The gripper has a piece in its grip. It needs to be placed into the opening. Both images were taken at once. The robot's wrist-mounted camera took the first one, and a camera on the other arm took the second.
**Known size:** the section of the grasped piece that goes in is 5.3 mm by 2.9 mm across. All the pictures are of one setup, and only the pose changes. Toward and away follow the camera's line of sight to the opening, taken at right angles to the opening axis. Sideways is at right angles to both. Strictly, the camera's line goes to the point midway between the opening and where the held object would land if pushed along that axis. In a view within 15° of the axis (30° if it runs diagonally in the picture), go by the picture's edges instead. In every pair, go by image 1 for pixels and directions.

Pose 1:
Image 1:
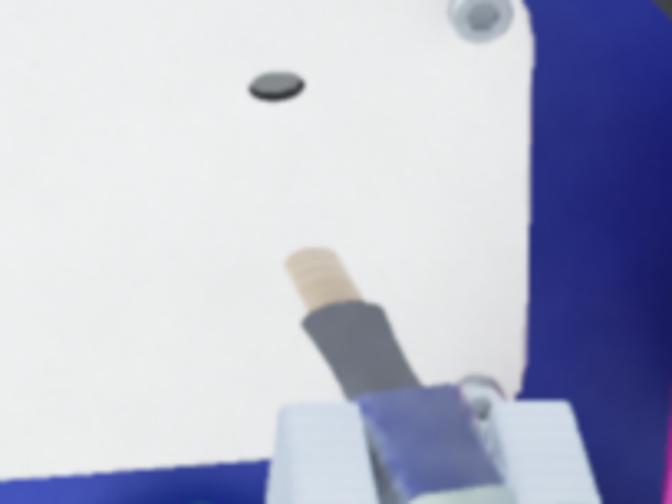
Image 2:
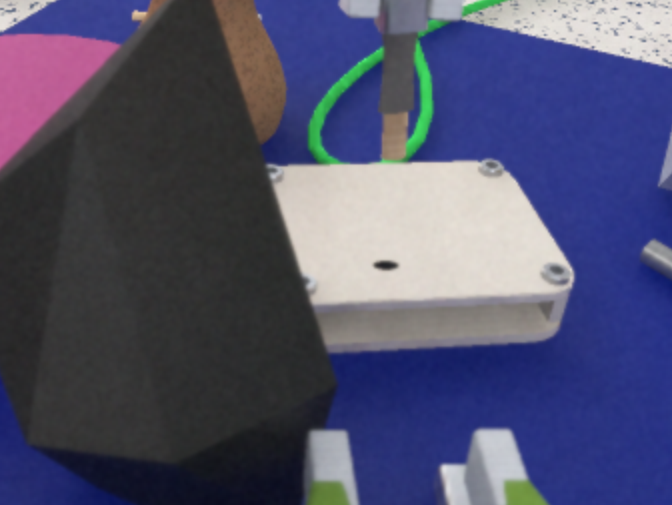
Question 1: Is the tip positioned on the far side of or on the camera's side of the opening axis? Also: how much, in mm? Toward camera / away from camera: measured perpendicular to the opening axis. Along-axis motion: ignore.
7.0 mm to the far side
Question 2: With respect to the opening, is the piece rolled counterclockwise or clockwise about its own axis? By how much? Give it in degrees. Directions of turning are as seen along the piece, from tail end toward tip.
0°
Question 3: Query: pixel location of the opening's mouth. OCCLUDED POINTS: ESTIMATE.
x=276, y=86

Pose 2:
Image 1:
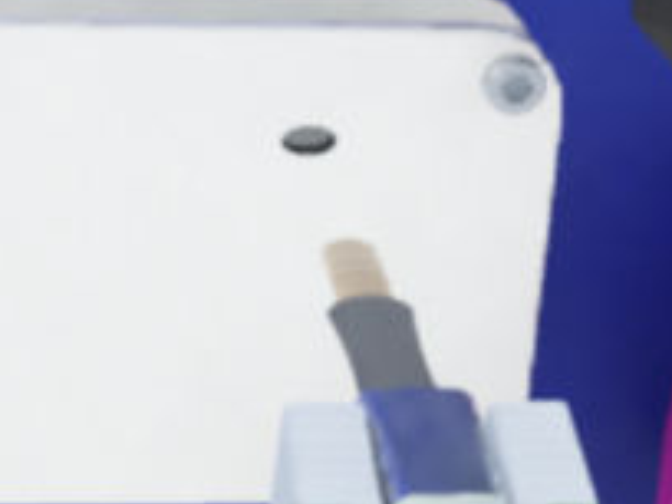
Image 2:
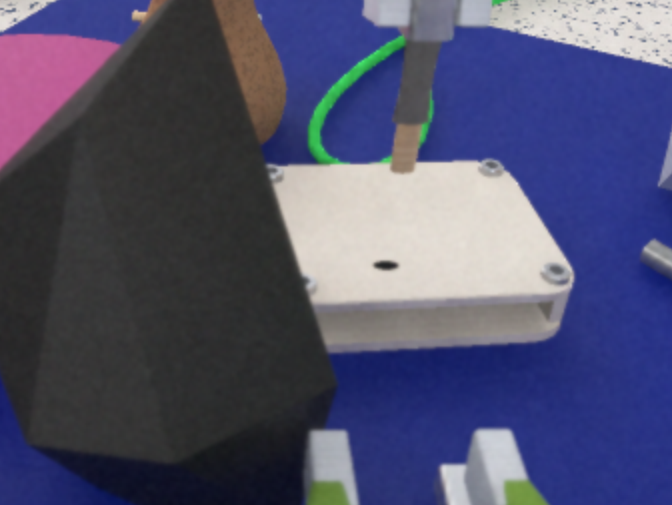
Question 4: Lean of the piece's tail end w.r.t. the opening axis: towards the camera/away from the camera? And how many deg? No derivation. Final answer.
0°
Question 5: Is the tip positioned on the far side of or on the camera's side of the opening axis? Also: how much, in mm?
0.0 mm
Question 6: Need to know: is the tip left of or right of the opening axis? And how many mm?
0.0 mm
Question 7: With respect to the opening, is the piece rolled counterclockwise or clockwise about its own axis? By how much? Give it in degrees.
0°
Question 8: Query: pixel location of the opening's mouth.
x=309, y=140

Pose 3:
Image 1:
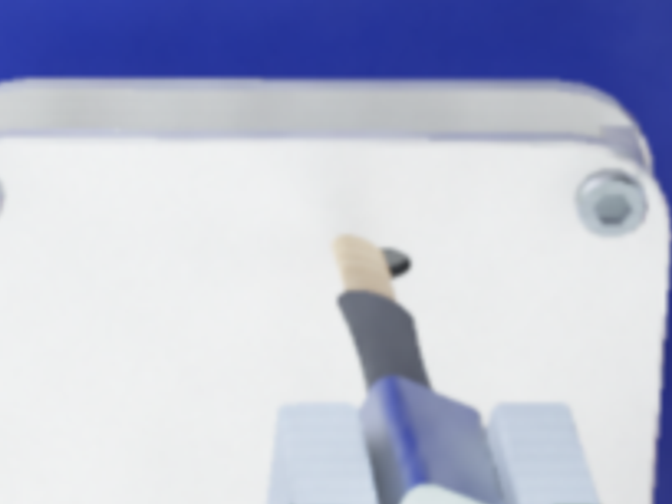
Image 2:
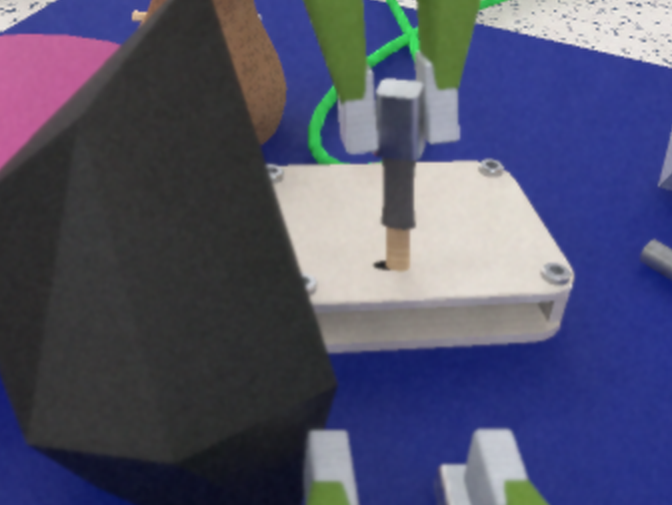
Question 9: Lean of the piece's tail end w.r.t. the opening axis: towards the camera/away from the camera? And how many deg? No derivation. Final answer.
0°
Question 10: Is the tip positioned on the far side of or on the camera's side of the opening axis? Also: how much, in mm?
1.8 mm to the camera's side
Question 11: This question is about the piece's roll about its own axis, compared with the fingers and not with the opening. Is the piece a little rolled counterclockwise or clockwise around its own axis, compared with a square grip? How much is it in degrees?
23° clockwise
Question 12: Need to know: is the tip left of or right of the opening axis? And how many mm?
2.1 mm left
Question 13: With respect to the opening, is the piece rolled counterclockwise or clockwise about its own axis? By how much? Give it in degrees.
27° clockwise
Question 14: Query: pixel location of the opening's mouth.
x=379, y=263

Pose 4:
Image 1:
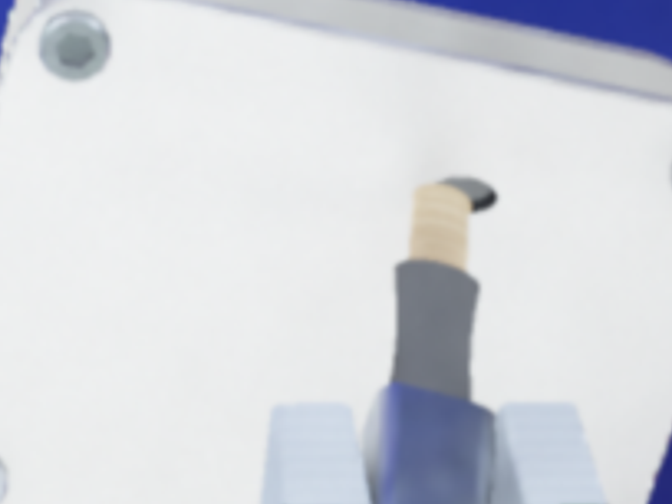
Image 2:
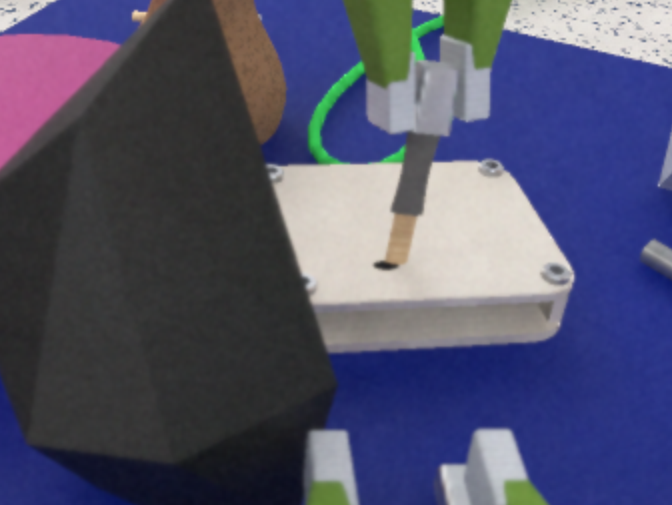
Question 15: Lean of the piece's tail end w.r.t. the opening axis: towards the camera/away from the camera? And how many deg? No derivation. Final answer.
7° away
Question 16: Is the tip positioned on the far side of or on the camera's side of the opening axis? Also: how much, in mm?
0.9 mm to the camera's side
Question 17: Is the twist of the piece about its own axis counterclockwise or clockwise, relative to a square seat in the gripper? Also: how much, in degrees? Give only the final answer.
9° clockwise
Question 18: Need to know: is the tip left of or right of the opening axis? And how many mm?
2.1 mm left
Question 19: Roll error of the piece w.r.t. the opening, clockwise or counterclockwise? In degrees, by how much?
0°
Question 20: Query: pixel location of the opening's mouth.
x=466, y=194
